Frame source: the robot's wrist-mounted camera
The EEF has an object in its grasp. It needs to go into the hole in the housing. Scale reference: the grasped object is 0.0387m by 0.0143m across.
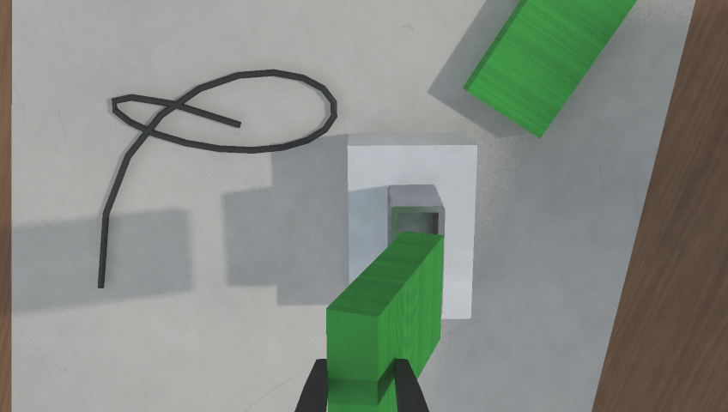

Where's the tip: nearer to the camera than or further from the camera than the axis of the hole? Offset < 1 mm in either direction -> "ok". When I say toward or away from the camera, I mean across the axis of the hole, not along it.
ok
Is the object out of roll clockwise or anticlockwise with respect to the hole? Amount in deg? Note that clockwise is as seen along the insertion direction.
0°
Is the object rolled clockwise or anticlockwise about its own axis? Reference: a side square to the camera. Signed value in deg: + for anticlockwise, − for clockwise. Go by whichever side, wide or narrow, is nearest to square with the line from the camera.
32
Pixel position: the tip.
(422, 285)
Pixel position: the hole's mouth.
(417, 262)
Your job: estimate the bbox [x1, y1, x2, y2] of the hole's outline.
[396, 212, 438, 310]
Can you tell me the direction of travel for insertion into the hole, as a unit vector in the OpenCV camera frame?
[0.00, -0.27, 0.96]
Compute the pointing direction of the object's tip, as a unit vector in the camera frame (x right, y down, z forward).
[0.34, -0.26, 0.90]
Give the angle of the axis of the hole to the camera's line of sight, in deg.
21
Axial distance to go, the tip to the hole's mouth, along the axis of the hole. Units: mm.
24 mm
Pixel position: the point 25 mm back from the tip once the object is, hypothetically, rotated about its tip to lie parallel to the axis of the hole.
(428, 315)
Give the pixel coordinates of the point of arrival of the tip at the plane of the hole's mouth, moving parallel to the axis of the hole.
(417, 261)
